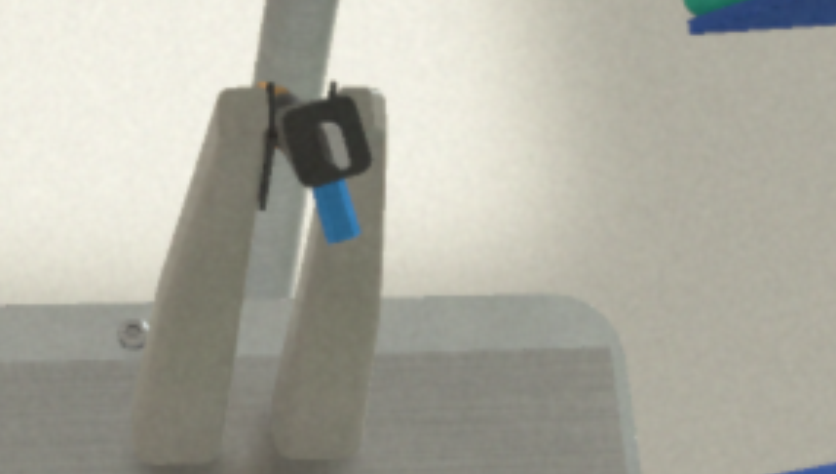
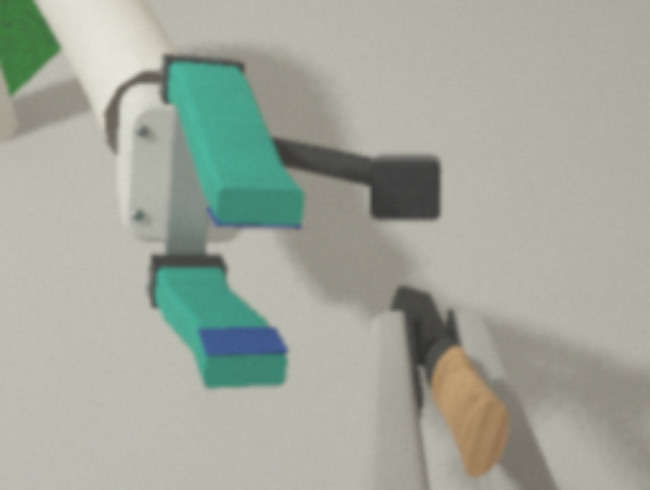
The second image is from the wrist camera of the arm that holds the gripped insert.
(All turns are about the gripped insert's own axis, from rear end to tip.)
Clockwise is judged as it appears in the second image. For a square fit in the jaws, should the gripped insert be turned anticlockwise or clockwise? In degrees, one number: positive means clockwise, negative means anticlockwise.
-16.7
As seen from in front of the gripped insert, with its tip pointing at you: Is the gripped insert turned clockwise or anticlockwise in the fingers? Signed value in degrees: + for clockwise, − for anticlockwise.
-16.7
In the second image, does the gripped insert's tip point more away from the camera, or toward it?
Away
